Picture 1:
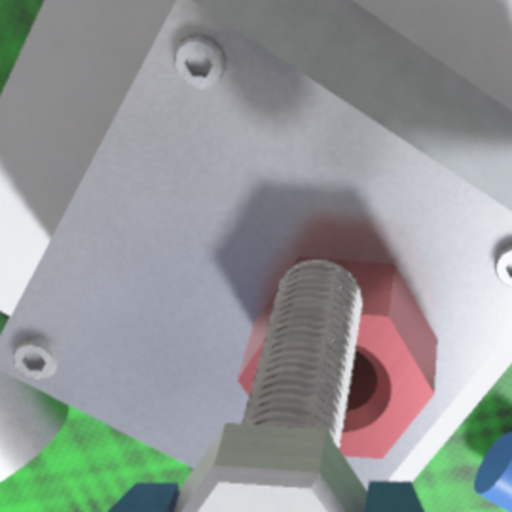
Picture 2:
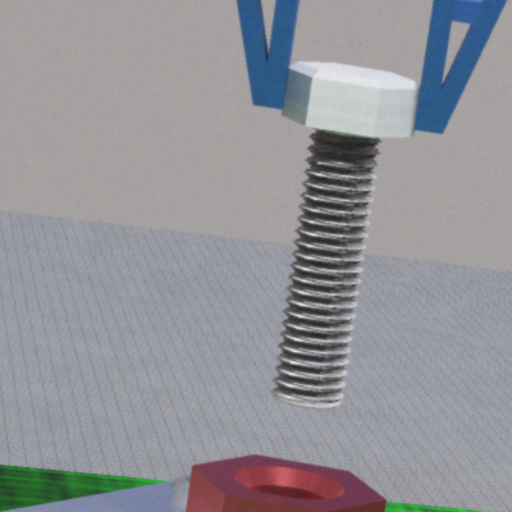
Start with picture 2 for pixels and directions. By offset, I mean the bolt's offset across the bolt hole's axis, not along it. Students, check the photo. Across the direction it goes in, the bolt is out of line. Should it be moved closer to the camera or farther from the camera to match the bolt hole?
Closer
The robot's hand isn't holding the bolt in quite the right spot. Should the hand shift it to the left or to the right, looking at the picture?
It should shift it to the left.
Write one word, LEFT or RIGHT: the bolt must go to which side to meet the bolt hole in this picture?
LEFT
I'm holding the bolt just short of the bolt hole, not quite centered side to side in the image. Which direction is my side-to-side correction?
Leftward.
